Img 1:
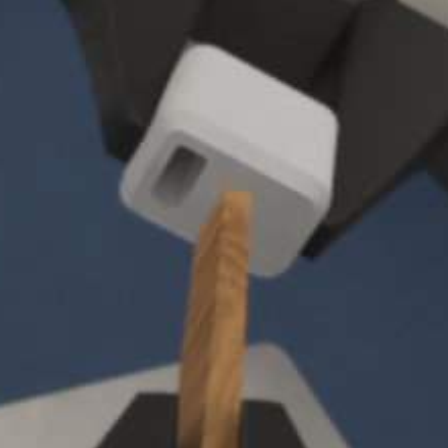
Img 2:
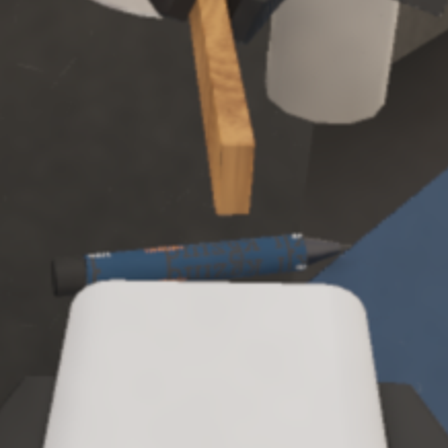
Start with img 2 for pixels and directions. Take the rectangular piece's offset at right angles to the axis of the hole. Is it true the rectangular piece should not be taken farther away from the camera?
No
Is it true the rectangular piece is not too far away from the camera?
Yes
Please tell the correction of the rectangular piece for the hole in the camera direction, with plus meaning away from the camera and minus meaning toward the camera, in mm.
+7.9 mm
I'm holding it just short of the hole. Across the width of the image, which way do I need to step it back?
To the right.
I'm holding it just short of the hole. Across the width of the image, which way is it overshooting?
To the left.
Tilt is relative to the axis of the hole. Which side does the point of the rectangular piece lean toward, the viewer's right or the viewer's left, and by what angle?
The viewer's right, 6°
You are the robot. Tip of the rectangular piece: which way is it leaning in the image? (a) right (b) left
a
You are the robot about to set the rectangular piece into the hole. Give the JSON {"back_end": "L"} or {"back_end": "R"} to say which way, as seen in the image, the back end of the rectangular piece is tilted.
{"back_end": "L"}
